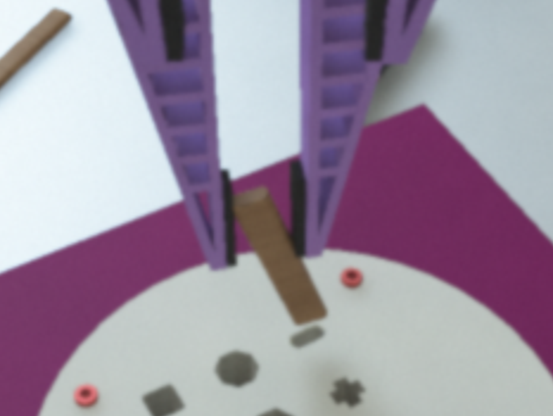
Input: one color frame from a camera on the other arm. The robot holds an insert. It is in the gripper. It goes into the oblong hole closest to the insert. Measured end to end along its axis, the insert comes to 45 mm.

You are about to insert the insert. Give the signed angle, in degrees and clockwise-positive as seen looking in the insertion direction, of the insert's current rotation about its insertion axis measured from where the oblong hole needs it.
+20°

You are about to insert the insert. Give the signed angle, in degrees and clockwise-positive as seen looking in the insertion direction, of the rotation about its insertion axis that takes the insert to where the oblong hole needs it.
-20°

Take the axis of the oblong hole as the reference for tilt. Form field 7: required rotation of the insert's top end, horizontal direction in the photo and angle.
Right, 15°

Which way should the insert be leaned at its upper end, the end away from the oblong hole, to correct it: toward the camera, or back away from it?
Back away from it
